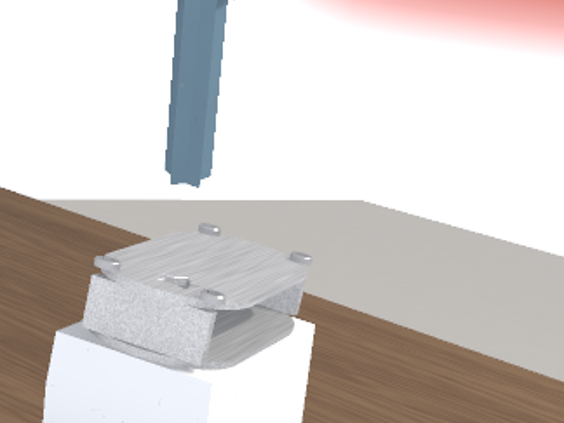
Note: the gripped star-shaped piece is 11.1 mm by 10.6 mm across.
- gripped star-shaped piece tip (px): (186, 177)
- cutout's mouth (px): (178, 281)
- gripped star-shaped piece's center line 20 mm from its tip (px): (193, 97)
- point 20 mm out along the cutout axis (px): (196, 199)
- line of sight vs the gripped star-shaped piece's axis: 62 deg
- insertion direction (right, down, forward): [-0.23, 0.89, 0.39]
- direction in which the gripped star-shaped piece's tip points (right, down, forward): [-0.11, 0.74, 0.67]
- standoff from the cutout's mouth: 24.4 mm
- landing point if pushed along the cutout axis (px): (164, 278)

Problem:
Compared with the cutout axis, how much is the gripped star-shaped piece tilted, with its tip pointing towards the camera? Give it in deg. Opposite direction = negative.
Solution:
-18

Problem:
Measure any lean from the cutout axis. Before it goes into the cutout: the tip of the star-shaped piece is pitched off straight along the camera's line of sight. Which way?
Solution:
Away from the lens

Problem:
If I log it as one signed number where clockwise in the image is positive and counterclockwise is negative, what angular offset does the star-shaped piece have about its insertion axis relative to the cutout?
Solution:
-18°

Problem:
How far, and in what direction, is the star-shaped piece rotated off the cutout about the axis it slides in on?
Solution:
18 degrees counterclockwise

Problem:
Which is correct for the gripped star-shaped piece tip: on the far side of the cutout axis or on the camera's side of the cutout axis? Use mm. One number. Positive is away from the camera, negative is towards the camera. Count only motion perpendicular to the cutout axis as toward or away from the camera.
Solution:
0.0

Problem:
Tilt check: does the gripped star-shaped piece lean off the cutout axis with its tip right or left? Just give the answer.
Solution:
right

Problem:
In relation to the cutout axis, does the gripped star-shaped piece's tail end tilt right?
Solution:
no
